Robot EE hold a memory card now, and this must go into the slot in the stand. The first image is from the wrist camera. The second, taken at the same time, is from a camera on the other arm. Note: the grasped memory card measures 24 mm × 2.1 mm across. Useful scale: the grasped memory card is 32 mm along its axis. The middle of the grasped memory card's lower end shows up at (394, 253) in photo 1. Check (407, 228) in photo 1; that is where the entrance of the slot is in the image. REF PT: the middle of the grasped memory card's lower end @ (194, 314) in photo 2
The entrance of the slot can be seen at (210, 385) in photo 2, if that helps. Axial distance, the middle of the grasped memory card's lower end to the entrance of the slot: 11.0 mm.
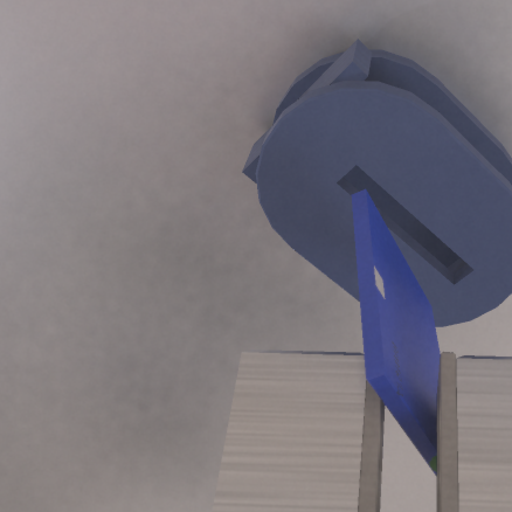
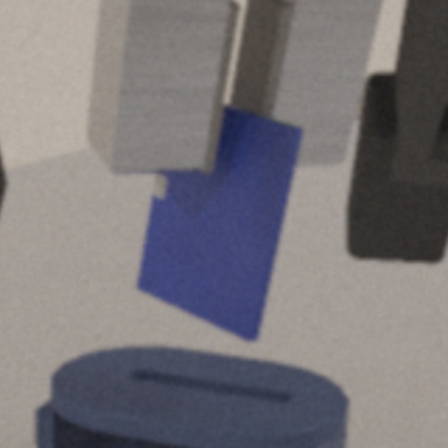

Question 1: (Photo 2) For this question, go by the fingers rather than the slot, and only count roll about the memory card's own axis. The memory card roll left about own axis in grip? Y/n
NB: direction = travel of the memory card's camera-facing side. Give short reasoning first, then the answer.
Across its leading end, its midline runs from (140, 288) to (253, 342)
Square in the fingers, that would run from (164, 287) to (228, 344)
So it's rolled about 23° right
Answer: no
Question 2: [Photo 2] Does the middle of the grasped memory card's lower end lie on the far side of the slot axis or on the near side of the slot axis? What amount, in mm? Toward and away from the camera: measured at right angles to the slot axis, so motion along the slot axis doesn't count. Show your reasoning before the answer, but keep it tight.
Photo 2: leading end at (194, 314), slot at (210, 385)
Photo 1: leading end at (394, 253), slot at (407, 228)
Let g be the gap along the axis, d the offset away from photo 2's camera, and s the offset to the right in photo 2
s ≈ -2.7 mm
In photo 2 it looks 10.9 mm out along the axis: 0.93 g + 0.36 d = 10.9
In photo 1 it looks 3.7 mm out along the axis: 0.54 g - 0.77 d + 0.35 s = 3.7
Solving: g = 11.1 mm, d = 1.7 mm
Answer: 1.7 mm to the far side
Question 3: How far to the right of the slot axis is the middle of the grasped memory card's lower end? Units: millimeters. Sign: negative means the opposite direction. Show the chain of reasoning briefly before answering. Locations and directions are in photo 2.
Leading end at (194, 314), slot at (210, 385)
Gap along the axis ≈ 11.0 mm
Pushed straight in, it lands at (192, 381)
Its miss has a component of 17.5 px left
Scale that way ≈ 6.39 px/mm
Offset = 17.5 / 6.39 = 2.7 mm
Answer: -2.7
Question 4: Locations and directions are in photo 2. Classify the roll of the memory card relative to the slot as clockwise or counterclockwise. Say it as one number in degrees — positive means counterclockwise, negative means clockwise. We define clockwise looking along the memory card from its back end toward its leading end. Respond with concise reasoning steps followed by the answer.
Across its leading end, its midline runs from (140, 288) to (253, 342)
Matched to the slot, that would run from (124, 293) to (267, 336)
So it's rolled about 22° clockwise
Answer: -22
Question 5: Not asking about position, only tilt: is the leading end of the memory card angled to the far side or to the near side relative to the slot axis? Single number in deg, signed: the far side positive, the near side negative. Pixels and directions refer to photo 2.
2
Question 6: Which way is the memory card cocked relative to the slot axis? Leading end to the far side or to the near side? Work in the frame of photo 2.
far side
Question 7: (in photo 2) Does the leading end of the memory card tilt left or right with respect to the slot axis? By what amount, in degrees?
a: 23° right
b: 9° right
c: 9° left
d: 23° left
c
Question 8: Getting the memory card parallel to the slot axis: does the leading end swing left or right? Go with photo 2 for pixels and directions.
right
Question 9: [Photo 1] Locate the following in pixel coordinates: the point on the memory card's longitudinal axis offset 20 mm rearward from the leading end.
(408, 358)
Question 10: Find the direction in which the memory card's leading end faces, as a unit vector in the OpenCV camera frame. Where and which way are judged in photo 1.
[-0.08, -0.66, 0.75]
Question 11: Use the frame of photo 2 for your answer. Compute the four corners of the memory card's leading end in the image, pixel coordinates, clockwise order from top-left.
(135, 289), (144, 288), (258, 341), (249, 343)
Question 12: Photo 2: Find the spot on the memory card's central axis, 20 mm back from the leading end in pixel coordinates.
(218, 188)
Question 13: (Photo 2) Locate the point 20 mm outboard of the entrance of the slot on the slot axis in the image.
(214, 260)
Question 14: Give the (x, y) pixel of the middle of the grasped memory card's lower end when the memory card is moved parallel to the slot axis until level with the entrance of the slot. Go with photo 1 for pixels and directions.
(396, 213)
